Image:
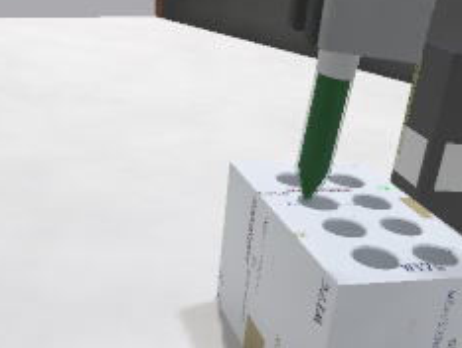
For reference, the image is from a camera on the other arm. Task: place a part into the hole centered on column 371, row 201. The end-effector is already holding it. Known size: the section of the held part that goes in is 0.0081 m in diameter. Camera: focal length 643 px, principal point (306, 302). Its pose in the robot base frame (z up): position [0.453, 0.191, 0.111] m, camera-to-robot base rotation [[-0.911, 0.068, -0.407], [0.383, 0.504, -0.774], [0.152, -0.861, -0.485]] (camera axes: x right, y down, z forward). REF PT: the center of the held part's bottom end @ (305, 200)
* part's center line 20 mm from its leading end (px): (325, 117)
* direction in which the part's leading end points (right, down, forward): [-0.20, 0.78, 0.59]
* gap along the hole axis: 11 mm
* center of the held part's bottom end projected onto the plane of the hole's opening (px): (299, 242)
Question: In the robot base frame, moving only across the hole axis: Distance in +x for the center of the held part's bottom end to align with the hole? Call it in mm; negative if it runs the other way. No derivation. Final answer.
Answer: -33
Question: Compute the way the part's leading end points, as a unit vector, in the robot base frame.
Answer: [0.00, -0.14, -0.99]
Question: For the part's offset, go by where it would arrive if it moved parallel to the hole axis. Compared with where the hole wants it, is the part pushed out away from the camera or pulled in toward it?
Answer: Pulled in
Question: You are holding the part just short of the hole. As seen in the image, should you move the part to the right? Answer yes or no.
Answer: Yes
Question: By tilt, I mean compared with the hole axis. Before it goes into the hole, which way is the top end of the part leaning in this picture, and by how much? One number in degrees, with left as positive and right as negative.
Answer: -3.8°
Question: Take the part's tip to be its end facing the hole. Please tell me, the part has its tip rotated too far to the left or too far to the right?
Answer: Too far to the left.
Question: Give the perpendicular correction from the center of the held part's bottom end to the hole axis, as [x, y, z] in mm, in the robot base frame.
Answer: [-33.1, -24.9, 0.0]
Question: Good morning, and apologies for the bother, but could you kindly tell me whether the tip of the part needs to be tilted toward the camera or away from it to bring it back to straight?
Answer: Toward
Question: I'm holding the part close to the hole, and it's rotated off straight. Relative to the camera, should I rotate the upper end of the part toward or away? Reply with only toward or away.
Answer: away
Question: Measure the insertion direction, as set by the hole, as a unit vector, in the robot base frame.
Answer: [0.00, 0.00, -1.00]
